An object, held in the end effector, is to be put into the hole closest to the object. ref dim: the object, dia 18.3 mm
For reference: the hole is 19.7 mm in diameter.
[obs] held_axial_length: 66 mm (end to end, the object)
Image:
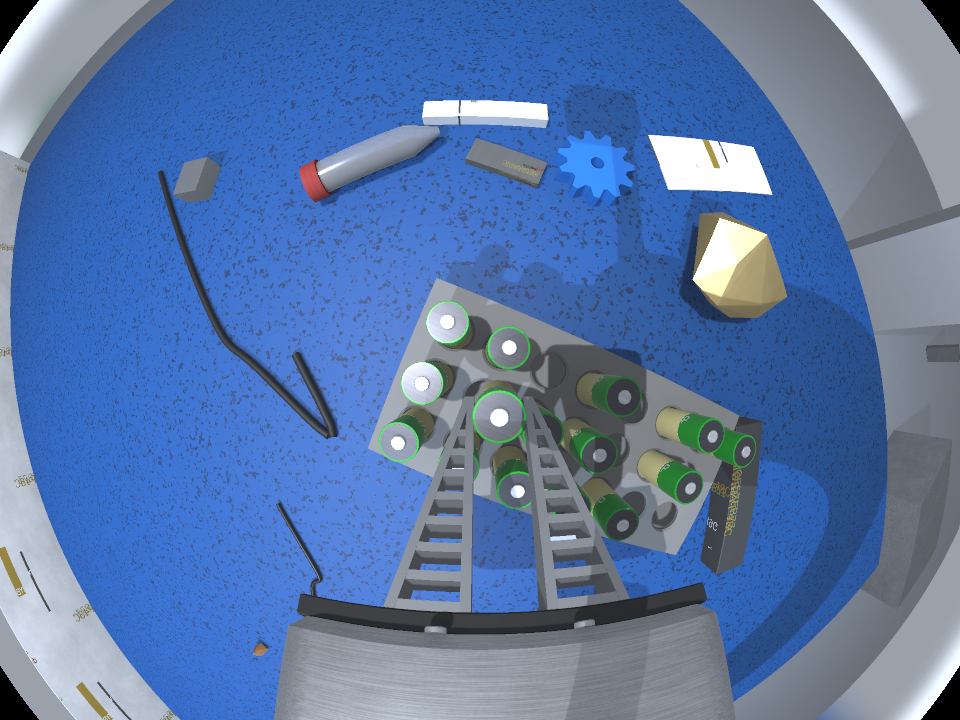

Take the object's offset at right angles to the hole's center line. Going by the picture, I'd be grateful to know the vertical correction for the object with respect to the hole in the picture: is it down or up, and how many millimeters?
Down, 1 mm
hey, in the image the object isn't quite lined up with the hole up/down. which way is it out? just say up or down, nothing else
up
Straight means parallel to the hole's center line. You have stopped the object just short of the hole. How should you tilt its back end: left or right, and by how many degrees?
Right, 3°
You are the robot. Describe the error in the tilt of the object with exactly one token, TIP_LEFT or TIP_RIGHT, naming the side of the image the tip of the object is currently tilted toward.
TIP_RIGHT
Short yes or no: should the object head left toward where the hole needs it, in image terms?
Yes
